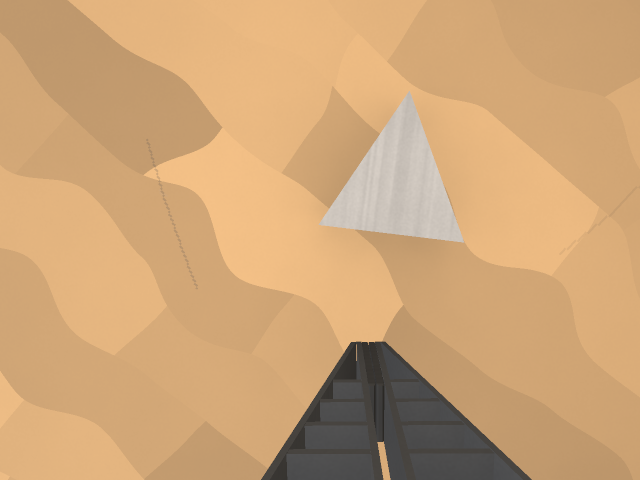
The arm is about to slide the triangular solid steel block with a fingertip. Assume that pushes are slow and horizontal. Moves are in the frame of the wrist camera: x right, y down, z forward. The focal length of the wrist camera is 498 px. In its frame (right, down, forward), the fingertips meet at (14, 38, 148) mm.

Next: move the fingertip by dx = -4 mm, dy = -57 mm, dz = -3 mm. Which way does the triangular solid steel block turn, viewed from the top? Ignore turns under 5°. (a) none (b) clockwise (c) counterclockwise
b

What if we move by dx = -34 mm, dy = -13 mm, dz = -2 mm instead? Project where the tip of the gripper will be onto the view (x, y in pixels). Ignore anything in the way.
(254, 324)

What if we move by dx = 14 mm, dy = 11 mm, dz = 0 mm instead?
(414, 403)
